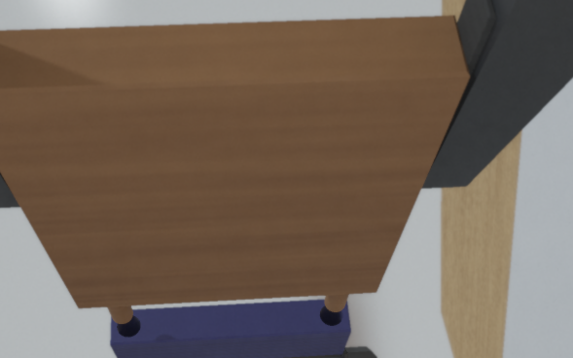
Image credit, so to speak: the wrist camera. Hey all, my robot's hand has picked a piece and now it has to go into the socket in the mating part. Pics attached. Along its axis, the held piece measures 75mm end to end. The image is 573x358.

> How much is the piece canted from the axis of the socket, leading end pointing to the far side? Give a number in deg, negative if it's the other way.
0
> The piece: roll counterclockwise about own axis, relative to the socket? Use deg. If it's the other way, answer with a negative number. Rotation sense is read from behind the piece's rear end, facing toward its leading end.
0
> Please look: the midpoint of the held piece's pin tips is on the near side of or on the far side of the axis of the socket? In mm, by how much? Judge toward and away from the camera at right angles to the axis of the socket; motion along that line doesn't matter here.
0.3 mm to the near side
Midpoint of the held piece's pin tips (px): [229, 309]
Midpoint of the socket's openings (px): [230, 320]
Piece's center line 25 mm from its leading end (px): [226, 254]
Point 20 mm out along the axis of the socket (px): [229, 282]
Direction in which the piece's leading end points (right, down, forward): [-0.03, 0.44, 0.90]
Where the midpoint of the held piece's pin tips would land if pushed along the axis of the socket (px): [230, 321]
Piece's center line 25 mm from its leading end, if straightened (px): [226, 254]
